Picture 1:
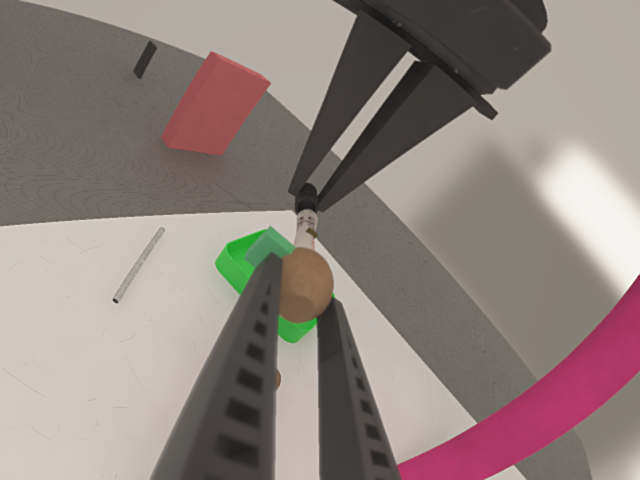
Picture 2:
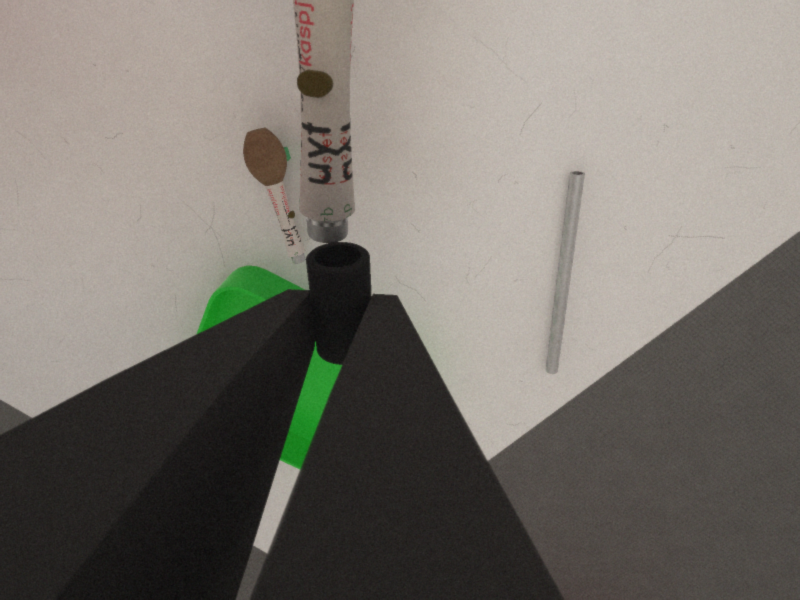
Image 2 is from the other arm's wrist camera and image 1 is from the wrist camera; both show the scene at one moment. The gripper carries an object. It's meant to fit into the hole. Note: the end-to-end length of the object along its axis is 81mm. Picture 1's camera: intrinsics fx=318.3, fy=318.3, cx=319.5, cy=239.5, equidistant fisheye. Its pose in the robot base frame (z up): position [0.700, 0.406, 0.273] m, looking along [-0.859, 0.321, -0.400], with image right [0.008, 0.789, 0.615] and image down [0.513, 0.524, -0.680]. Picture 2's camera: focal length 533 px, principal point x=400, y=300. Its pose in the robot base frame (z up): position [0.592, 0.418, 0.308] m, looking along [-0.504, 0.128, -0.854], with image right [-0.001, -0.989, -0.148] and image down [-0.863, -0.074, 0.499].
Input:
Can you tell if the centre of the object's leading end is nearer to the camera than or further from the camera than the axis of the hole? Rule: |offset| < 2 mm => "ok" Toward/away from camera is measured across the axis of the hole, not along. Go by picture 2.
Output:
Further

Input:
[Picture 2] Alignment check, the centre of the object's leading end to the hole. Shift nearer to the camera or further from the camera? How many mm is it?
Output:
3.0 mm nearer

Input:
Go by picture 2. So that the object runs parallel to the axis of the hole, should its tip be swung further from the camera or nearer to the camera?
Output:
Nearer

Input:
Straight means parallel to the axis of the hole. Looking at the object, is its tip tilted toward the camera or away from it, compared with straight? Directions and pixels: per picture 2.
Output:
away

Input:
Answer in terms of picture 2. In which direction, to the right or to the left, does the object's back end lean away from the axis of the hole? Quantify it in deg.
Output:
4 degrees right

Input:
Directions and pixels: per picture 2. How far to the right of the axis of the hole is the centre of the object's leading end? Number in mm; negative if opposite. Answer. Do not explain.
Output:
-1.6

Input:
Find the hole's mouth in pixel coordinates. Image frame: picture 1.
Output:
x=306, y=207

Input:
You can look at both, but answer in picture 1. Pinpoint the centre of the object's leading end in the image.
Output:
x=307, y=216

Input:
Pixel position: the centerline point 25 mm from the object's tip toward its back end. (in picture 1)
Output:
x=305, y=235

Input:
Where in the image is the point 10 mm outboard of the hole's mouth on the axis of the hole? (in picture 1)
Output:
x=306, y=215

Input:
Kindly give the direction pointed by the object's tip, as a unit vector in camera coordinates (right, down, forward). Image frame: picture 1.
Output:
[0.00, -0.42, 0.91]

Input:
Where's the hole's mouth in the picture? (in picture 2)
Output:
x=337, y=255

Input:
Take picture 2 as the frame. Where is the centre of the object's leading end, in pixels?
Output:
x=327, y=233

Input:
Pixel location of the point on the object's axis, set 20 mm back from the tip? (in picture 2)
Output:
x=326, y=136

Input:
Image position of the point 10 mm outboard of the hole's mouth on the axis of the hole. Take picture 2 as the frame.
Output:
x=334, y=210

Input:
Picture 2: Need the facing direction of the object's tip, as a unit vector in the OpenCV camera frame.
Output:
[-0.06, 0.82, 0.58]

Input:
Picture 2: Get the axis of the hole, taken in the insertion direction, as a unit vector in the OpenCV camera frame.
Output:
[0.01, 0.83, 0.55]

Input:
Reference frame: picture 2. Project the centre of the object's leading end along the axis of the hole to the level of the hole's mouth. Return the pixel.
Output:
x=329, y=249

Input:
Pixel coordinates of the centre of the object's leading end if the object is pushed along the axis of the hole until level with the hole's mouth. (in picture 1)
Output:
x=307, y=213

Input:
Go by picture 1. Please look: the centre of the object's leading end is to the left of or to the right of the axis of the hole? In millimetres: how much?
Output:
0.5 mm right

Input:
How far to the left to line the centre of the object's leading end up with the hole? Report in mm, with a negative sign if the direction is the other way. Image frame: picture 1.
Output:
0.5
